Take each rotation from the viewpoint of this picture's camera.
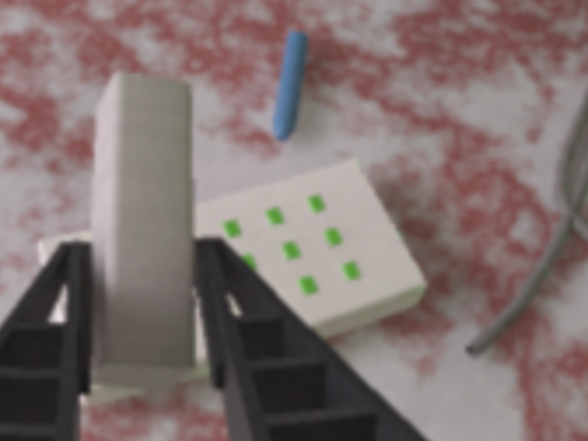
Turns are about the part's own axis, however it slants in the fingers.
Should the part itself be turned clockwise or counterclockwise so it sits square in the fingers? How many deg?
15° counterclockwise
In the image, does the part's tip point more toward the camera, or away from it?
Away
